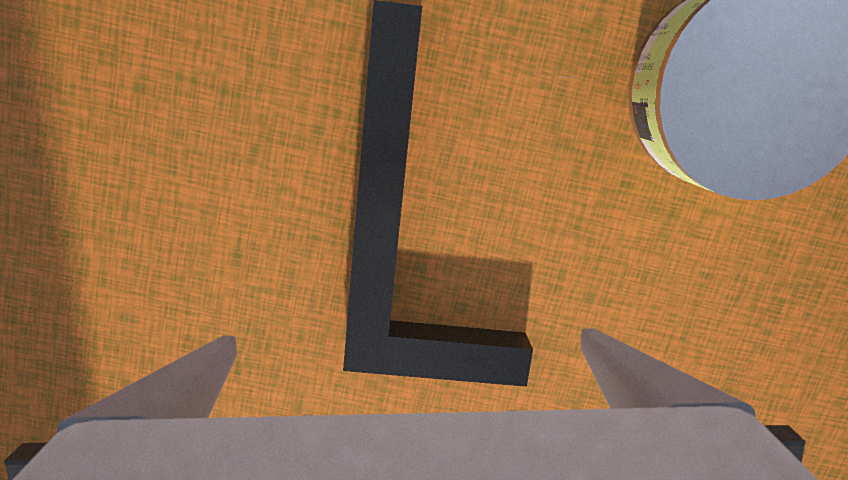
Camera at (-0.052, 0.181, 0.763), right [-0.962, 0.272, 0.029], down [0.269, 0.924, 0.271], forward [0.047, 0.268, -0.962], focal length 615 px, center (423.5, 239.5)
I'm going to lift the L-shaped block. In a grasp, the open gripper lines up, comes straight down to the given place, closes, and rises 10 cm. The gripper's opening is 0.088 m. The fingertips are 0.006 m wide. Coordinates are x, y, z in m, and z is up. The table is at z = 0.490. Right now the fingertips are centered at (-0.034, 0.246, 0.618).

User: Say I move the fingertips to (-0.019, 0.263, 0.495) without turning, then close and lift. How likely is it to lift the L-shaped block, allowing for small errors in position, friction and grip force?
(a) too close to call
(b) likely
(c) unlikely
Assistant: a

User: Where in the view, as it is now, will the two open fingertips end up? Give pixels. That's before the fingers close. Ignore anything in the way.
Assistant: (290, 269) and (483, 266)

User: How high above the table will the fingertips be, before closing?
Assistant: 0.005 m
